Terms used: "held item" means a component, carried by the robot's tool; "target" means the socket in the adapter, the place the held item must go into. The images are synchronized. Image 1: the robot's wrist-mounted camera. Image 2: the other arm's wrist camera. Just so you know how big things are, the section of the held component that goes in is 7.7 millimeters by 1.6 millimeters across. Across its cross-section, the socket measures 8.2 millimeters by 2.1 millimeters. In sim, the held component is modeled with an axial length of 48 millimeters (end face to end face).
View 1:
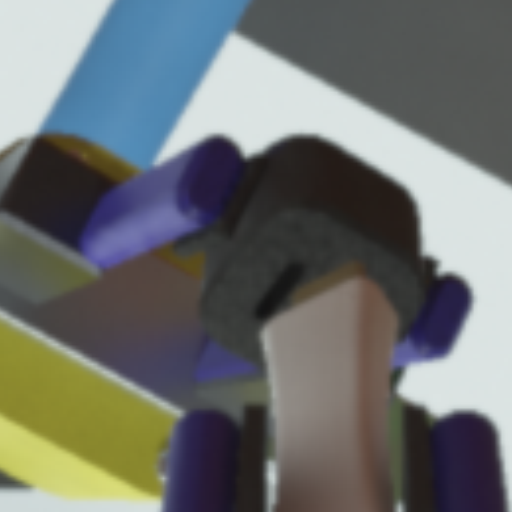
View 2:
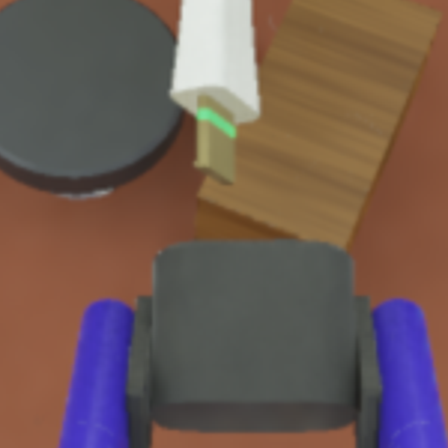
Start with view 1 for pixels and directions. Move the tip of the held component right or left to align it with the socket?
left
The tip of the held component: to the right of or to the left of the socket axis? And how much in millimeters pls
right, 4.9 mm
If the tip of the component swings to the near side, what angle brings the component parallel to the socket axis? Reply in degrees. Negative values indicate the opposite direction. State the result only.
+1
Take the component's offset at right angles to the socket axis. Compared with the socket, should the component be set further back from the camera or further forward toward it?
Further back
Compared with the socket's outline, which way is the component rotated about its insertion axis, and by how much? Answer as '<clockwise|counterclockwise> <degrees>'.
clockwise 25
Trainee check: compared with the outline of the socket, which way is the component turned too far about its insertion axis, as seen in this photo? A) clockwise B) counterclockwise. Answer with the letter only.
A
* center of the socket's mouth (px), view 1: [279, 291]
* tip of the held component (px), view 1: [328, 281]
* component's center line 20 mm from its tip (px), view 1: [331, 398]
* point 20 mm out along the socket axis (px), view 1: [273, 399]
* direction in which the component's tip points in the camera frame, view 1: [0.02, -0.46, 0.89]
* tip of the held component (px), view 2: [215, 176]
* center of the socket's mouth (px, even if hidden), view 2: [218, 263]
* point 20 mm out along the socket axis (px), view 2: [219, 84]
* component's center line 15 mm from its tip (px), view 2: [217, 55]
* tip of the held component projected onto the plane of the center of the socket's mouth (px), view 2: [214, 286]
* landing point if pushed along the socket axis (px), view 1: [329, 216]
